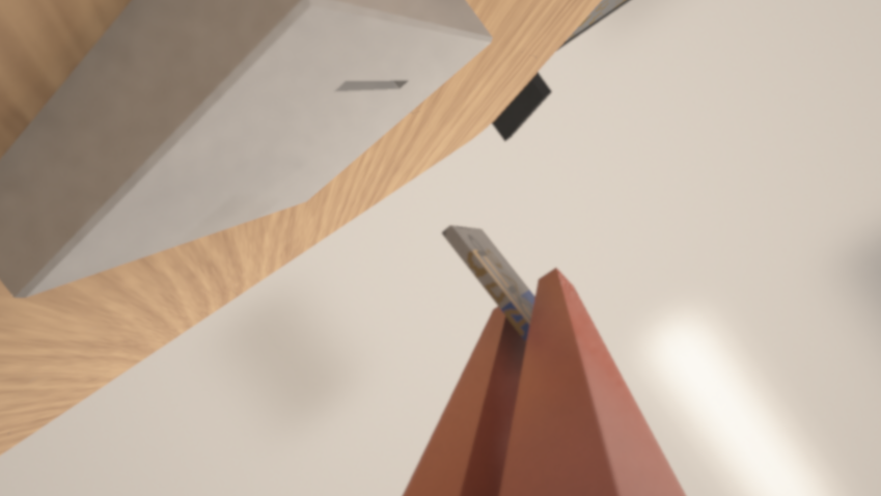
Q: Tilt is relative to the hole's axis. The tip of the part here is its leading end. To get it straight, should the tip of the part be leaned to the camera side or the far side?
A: Lean it 9° to the camera side.

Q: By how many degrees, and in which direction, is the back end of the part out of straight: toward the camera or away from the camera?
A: 9°, toward the camera

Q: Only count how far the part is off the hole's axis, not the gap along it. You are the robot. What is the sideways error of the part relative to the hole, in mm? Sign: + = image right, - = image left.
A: -2.7 mm

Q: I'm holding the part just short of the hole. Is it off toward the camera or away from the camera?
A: It's off away from the camera.
